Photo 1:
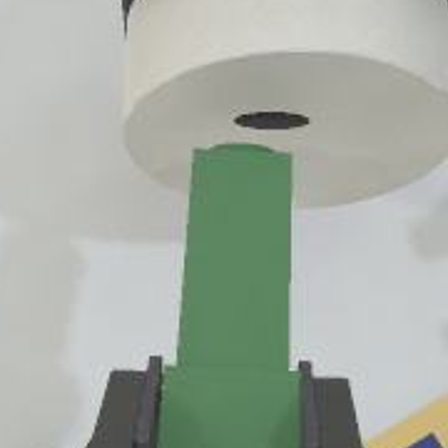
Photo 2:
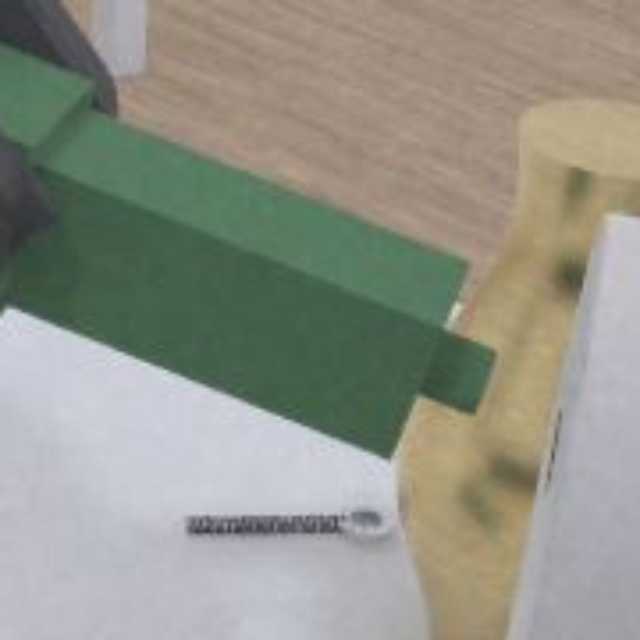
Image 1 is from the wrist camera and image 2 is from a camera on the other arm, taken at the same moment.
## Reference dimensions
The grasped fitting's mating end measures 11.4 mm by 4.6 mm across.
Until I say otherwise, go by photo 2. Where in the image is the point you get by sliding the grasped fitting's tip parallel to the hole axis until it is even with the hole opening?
(563, 397)
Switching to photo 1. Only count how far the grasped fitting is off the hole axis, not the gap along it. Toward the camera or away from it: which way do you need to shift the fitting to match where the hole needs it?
Away
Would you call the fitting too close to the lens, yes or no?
Yes
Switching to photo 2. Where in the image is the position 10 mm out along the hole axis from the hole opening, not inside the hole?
(447, 430)
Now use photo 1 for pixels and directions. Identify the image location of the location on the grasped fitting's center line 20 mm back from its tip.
(238, 252)
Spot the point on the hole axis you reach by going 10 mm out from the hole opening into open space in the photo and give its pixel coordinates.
(273, 173)
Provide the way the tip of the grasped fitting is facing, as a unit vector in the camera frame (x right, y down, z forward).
[0.03, -0.80, 0.60]
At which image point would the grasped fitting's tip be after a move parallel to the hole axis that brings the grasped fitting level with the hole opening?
(242, 112)
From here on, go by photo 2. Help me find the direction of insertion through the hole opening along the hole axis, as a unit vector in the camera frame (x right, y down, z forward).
[0.98, 0.20, -0.09]
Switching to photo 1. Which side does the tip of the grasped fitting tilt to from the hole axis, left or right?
Right
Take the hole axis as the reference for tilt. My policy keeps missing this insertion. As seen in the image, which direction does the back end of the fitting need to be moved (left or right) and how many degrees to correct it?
Right, 2 degrees
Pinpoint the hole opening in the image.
(272, 120)
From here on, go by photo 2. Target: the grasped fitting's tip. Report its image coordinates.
(486, 383)
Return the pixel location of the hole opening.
(554, 450)
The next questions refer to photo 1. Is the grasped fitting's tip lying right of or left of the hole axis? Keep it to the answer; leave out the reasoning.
Left
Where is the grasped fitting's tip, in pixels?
(243, 151)
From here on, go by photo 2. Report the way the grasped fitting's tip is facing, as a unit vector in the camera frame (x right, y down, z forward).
[0.93, 0.38, 0.00]
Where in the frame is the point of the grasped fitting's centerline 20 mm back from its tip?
(289, 303)
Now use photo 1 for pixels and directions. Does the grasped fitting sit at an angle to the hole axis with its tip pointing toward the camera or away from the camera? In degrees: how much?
12 degrees away
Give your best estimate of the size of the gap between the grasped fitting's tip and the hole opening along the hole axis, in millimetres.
7
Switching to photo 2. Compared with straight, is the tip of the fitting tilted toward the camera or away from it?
The tip is tilted 3° away from the camera.
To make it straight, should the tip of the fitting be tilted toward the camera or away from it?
The tip should be tilted 3° toward the camera.
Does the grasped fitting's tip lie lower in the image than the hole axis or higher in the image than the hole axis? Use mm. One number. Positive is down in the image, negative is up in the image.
-5
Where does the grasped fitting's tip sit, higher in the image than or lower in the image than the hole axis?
Higher
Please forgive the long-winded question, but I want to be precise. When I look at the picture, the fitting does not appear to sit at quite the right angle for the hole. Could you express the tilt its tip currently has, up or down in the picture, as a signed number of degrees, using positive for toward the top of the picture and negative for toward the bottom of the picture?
-12°
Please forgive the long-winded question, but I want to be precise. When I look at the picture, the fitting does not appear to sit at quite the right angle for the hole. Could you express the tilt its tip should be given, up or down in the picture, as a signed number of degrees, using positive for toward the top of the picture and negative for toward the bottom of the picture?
+12°
